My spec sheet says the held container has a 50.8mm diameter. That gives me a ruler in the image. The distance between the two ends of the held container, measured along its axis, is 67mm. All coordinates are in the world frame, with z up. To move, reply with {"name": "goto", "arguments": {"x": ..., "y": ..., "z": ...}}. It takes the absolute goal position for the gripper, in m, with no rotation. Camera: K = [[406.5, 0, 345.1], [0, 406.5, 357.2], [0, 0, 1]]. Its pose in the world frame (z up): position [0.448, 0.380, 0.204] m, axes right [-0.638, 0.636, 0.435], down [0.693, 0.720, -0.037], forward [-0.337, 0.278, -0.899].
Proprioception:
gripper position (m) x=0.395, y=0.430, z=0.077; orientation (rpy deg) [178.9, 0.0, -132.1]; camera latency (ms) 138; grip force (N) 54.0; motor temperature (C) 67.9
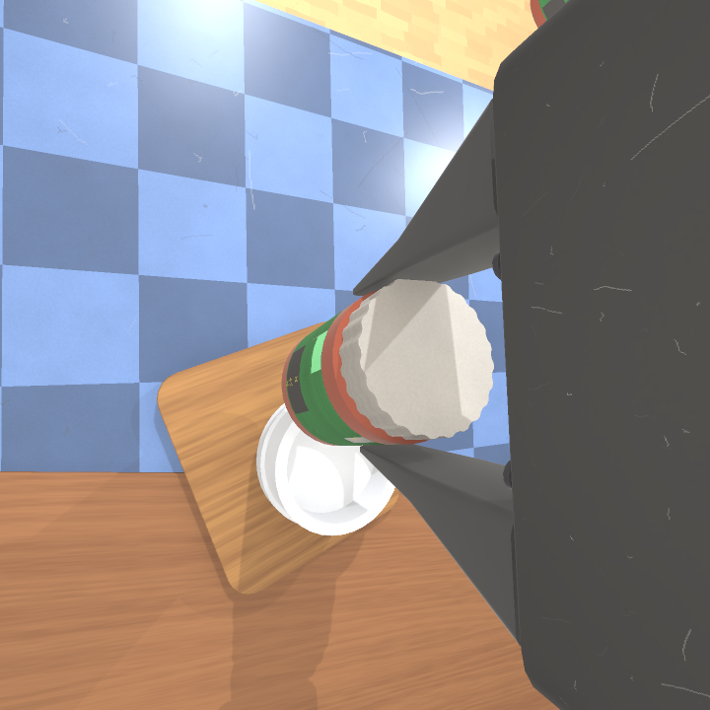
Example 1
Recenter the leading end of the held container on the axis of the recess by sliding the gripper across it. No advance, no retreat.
{"name": "goto", "arguments": {"x": 0.415, "y": 0.462, "z": 0.077}}

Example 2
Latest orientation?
[178.9, 0.0, -132.1]
